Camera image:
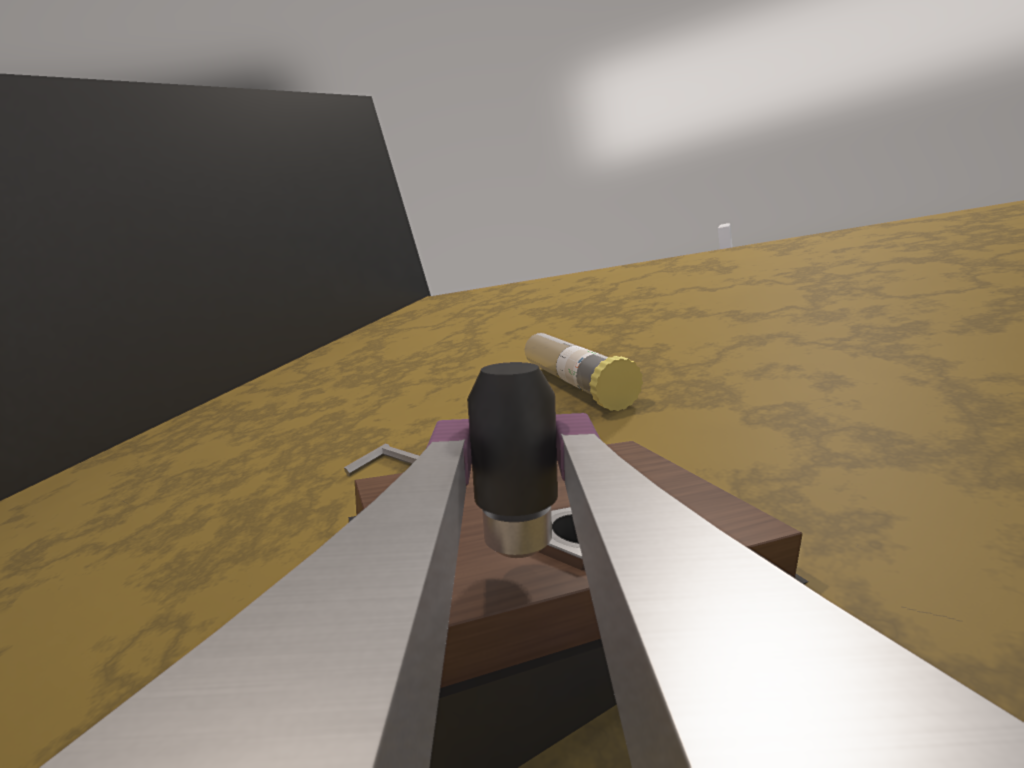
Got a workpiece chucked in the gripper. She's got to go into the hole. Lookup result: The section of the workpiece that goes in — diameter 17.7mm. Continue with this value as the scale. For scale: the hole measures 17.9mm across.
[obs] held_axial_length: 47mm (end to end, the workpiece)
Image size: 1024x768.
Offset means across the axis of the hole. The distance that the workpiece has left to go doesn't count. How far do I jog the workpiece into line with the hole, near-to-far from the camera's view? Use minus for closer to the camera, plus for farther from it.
+20 mm
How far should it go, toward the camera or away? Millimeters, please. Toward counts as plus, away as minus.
-20 mm
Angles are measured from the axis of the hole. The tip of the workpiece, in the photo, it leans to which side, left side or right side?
right
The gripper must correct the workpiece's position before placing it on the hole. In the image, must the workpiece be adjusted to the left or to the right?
To the right
